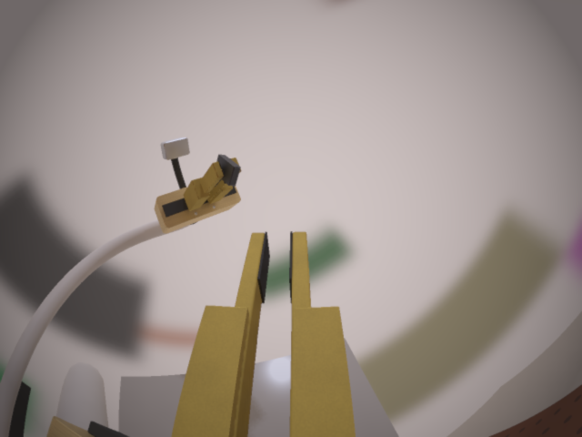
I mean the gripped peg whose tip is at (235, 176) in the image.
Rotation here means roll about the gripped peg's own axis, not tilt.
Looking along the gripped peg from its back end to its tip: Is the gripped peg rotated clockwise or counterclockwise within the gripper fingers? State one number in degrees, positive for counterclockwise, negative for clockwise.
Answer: 16
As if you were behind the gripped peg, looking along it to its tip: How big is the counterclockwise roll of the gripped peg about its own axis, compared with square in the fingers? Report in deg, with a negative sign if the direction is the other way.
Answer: 16
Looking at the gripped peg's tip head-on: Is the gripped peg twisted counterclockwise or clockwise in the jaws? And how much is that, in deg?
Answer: 16 degrees clockwise
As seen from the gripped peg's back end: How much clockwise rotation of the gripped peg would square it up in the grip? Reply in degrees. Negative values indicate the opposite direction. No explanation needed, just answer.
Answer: 16
